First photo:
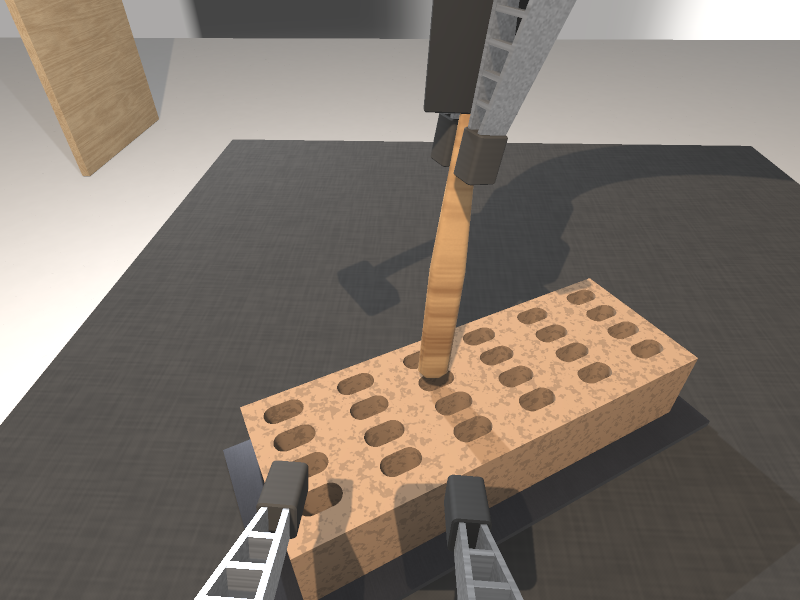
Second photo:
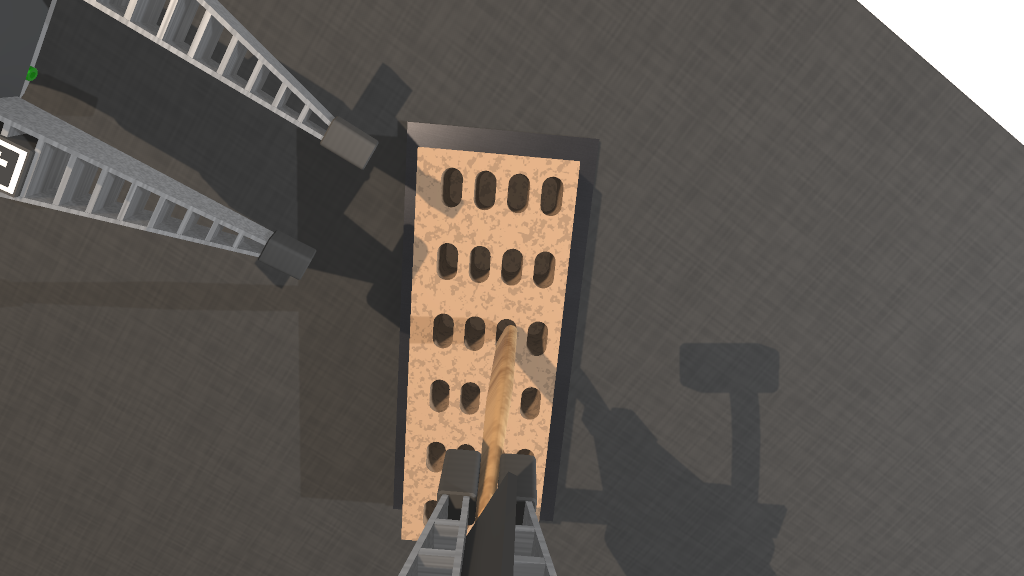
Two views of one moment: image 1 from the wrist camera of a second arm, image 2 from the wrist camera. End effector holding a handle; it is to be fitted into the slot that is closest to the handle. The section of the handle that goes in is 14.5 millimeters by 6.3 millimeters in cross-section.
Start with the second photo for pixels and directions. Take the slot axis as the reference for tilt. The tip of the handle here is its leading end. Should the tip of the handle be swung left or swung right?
It should be swung left.
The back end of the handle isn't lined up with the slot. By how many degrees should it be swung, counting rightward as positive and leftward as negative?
+2°
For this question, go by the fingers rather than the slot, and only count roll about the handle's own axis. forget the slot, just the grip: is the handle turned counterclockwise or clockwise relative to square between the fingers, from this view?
clockwise
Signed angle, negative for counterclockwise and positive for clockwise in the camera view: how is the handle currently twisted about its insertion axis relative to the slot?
24°
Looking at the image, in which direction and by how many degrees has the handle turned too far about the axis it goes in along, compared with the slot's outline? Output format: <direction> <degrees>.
clockwise 24
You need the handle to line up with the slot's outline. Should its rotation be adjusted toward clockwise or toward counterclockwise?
It should be adjusted toward counterclockwise.
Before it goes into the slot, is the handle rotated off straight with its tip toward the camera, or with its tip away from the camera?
It's rotated with its tip toward the camera.
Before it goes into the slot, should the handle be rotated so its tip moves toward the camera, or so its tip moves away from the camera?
It should be rotated so its tip moves away from the camera.
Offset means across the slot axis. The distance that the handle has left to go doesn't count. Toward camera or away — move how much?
2.1 mm away from the camera.
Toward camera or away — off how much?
2.1 mm toward the camera.
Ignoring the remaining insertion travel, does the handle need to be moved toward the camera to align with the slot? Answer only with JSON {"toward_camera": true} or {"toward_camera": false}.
{"toward_camera": false}
